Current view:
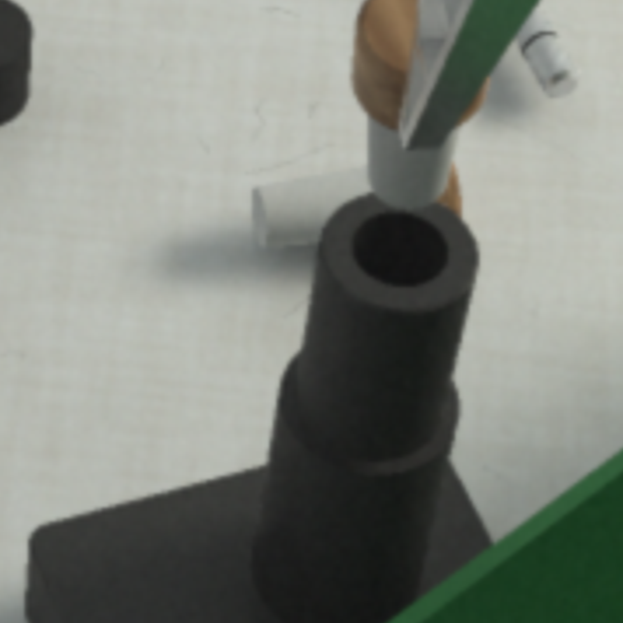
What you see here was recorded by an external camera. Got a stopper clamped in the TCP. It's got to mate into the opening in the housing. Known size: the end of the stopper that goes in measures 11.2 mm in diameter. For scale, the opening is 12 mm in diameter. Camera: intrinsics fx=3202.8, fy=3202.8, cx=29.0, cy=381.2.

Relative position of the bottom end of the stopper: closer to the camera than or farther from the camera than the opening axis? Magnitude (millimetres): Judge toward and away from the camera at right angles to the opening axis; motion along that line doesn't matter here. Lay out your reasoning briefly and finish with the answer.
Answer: Tip at (407, 175), opening at (399, 249)
Gap along the axis ≈ 11.1 mm
Pushed straight in, it lands at (396, 235)
Its miss has a component of 12.9 px farther from the camera
Scale that way ≈ 6.2 px/mm
Offset = 12.9 / 6.2 = 2.1 mm
So: Farther, 2.1 mm

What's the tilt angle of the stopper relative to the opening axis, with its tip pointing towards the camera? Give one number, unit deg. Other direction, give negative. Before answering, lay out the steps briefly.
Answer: If it were straight, the stopper would be seen about 42° from end-on
It's seen about 33° from end-on
Its upper end leans 42 - 33 = 9° closer to the camera, so its tip points farther from the camera
So: -9

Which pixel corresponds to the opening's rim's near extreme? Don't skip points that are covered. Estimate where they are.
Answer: (392, 286)

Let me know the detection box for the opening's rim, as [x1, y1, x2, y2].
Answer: [351, 211, 448, 287]

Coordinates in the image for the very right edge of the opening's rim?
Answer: (448, 258)

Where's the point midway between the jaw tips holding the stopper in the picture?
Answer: (404, 74)

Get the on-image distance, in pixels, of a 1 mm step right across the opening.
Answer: 8.2

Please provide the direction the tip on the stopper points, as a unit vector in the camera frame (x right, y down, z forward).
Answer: [0.04, 0.49, 0.87]

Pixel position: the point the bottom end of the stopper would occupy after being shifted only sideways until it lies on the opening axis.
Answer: (411, 189)
